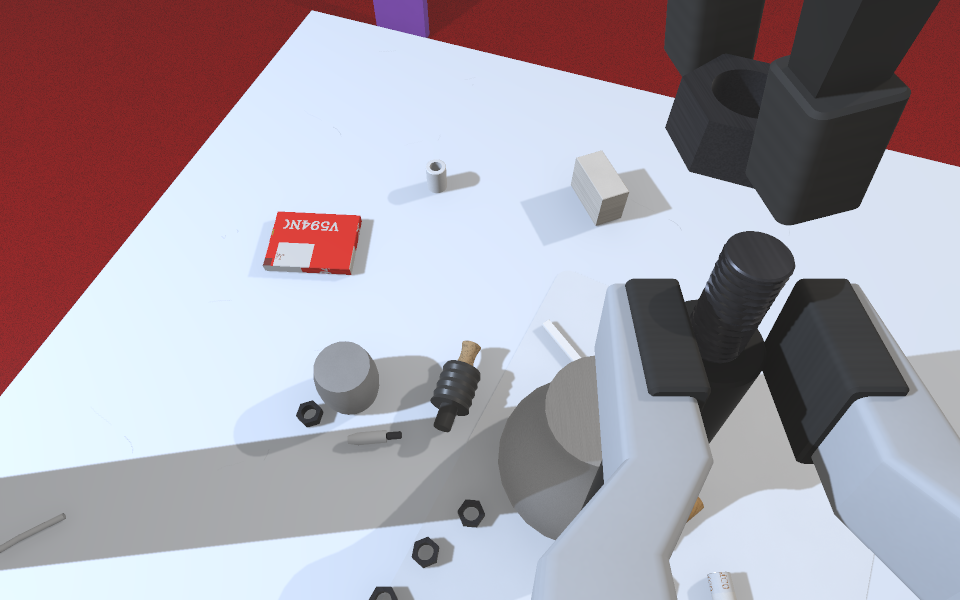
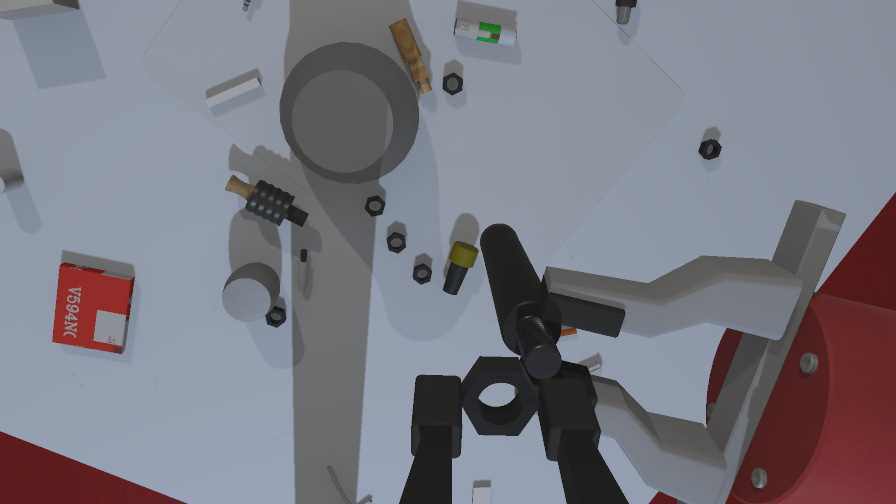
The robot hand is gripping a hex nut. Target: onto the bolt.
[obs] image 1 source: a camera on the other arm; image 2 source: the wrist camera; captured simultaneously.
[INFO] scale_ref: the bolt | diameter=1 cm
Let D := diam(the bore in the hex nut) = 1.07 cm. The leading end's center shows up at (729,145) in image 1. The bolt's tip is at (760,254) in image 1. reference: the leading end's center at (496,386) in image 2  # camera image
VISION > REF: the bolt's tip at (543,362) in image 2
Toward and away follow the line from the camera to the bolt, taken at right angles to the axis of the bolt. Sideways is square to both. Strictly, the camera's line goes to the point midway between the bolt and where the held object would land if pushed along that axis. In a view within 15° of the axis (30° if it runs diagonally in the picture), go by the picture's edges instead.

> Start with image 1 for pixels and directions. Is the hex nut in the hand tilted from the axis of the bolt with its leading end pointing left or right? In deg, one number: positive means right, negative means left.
-1.6

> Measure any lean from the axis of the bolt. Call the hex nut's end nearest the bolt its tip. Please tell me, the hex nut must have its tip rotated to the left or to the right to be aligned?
To the right.

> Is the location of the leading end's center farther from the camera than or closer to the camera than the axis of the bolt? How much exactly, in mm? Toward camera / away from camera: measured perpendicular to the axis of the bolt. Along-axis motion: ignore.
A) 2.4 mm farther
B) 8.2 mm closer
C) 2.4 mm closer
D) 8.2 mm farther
D
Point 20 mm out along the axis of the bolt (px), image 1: (825,138)
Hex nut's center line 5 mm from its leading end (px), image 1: (743,115)
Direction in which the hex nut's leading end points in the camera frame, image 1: [-0.04, 0.59, 0.80]
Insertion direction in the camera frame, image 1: [-0.02, 0.61, 0.80]
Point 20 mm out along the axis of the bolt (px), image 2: (558,402)
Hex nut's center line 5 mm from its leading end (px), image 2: (498,396)
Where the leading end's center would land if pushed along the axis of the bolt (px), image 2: (493,369)
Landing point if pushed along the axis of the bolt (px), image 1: (709,194)

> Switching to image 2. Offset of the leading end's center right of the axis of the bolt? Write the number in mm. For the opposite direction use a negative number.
-12.8

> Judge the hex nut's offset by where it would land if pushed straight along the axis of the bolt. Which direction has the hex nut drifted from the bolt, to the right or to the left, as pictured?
It has drifted to the left.
